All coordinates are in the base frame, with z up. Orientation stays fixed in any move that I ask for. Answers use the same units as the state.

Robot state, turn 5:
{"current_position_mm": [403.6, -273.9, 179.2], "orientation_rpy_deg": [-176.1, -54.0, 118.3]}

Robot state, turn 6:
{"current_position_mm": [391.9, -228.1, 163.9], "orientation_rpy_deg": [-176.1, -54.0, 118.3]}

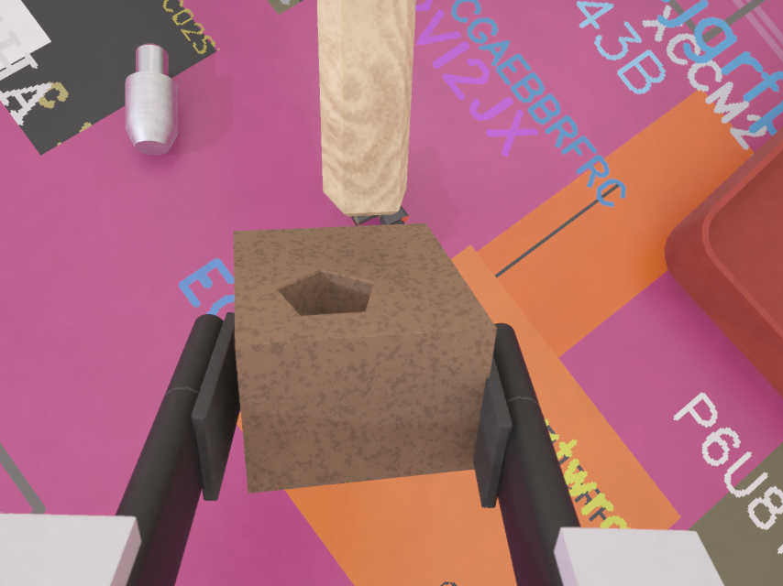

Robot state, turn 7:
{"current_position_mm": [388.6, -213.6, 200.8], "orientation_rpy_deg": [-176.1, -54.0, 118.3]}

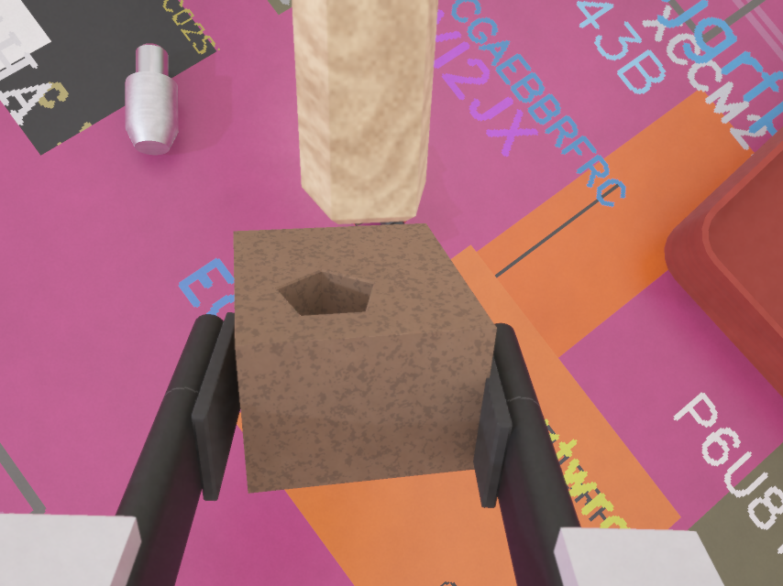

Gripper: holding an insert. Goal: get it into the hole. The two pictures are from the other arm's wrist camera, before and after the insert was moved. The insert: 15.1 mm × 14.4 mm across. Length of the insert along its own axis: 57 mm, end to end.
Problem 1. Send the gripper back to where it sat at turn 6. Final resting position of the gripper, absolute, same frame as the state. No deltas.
[391.9, -228.1, 163.9]

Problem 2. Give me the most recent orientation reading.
[-176.1, -54.0, 118.3]
